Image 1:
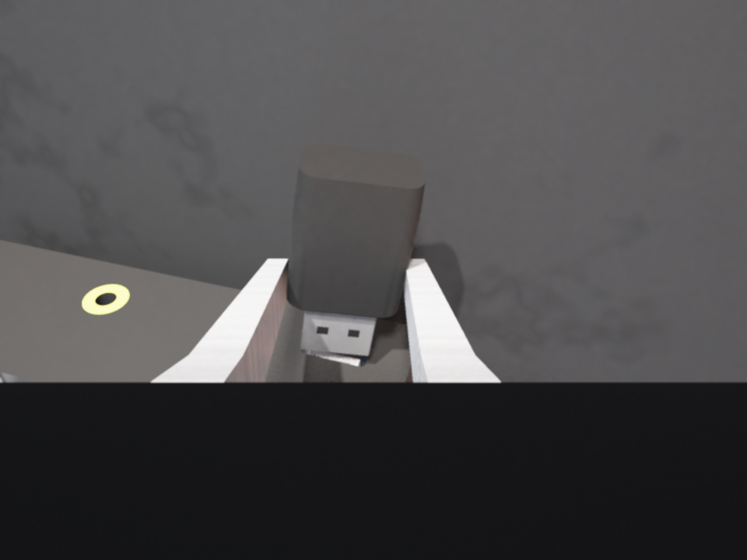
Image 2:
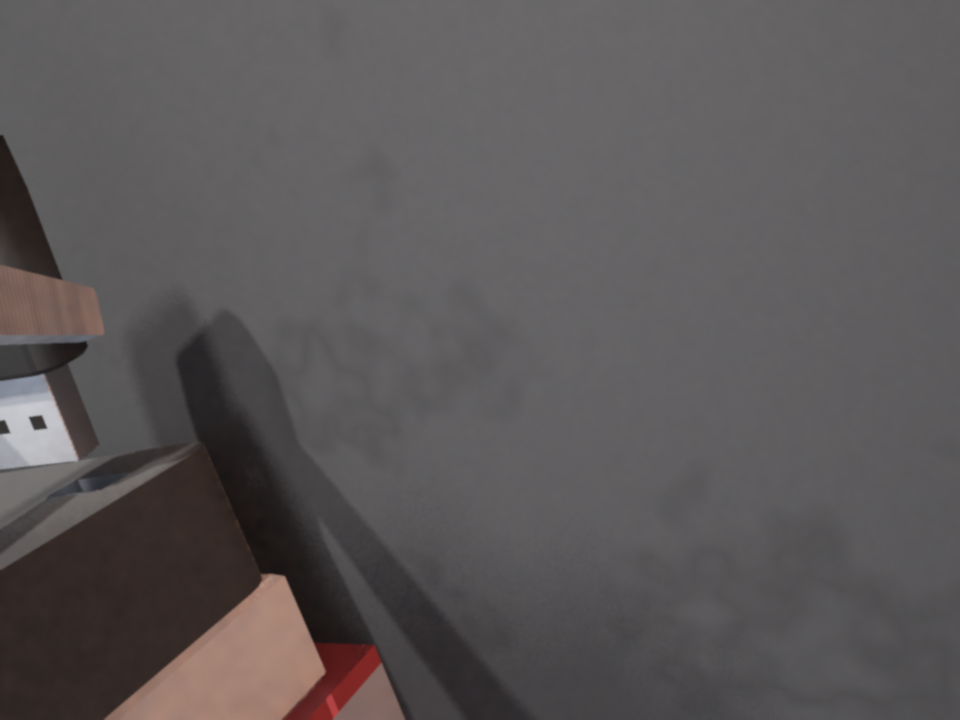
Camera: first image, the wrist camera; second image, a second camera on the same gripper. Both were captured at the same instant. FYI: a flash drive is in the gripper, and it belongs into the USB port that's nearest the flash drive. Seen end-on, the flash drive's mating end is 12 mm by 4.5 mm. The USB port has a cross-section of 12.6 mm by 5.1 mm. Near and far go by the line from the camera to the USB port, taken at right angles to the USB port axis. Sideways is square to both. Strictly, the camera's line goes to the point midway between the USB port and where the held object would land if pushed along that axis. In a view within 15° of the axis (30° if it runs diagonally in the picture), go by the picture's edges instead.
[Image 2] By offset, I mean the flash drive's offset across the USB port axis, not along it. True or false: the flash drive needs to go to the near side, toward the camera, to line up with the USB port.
False
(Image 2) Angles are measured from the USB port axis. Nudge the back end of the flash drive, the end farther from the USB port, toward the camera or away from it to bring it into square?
Away from it
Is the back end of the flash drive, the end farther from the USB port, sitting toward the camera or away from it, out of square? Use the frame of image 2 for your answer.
Toward the camera
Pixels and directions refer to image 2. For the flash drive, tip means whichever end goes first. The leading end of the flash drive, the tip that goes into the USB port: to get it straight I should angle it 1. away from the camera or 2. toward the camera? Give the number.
2
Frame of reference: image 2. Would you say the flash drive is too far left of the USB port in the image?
Yes
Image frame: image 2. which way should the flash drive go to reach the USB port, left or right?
right
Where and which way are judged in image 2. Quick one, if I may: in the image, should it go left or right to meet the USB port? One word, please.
right
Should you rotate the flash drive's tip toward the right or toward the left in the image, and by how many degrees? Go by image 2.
Toward the right, 3°
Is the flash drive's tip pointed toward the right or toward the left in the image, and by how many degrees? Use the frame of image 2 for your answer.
Toward the left, 3°
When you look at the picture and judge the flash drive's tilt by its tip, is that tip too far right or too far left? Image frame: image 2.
The tip is too far left.
